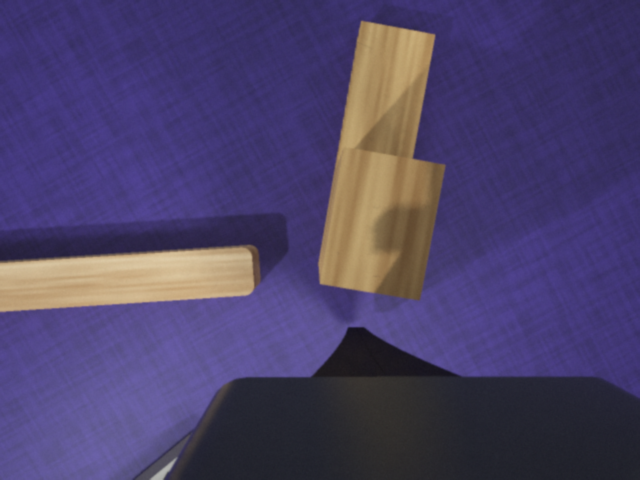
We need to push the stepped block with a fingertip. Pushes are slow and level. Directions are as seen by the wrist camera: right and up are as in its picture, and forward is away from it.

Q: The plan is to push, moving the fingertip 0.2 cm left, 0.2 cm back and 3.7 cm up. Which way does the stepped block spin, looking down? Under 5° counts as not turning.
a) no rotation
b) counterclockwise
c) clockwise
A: a

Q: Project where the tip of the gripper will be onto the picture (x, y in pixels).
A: (351, 260)

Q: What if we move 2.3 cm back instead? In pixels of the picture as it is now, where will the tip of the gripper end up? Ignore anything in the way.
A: (361, 354)

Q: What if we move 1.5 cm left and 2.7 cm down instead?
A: (323, 394)

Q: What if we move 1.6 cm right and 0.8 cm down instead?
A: (390, 354)
